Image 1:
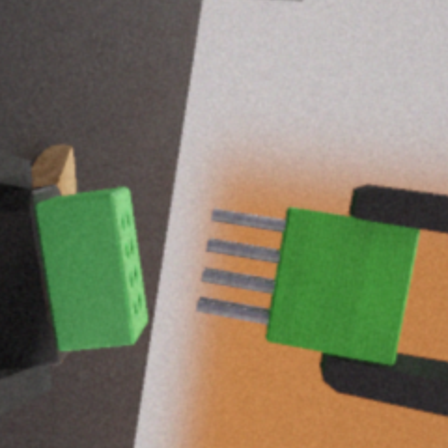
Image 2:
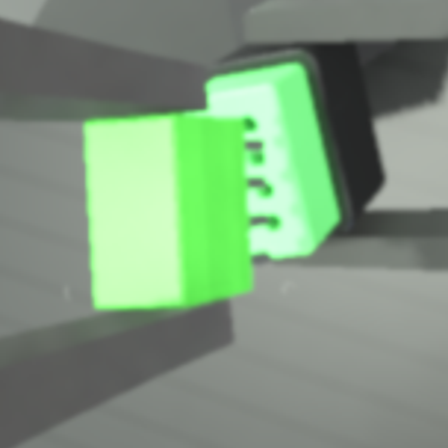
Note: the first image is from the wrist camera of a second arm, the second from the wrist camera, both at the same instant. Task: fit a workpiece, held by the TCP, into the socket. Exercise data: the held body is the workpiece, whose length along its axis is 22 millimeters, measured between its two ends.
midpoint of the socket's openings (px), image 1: (132, 262)
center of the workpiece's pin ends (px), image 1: (205, 259)
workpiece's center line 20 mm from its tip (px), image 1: (381, 289)
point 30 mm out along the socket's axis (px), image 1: (386, 233)
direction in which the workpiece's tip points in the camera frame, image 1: [-0.97, -0.17, 0.15]
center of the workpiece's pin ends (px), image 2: (244, 201)
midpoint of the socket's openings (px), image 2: (245, 177)
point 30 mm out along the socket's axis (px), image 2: (115, 289)
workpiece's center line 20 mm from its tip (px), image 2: (145, 212)
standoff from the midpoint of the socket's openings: 9.3 mm
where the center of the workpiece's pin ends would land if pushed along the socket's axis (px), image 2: (276, 172)
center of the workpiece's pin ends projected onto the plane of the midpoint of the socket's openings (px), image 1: (127, 268)
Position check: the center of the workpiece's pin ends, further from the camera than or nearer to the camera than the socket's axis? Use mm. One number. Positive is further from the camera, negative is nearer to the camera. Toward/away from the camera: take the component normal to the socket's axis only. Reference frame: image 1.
-3.5
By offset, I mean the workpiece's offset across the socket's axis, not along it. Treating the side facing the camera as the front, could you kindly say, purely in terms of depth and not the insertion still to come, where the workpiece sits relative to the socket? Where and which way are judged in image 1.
In front of it
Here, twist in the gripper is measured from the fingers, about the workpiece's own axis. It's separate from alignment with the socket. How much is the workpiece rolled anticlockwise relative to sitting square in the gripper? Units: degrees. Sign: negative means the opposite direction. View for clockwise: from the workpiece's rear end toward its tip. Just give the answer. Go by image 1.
-3
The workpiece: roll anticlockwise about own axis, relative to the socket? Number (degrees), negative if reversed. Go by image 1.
-5
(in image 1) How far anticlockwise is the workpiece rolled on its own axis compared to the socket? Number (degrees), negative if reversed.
-5
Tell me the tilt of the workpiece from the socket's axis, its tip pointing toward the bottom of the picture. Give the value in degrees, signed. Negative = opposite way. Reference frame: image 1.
-16
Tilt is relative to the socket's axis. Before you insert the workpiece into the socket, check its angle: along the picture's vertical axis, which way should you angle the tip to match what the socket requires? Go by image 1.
Down
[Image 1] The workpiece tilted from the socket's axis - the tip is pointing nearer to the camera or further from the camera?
nearer
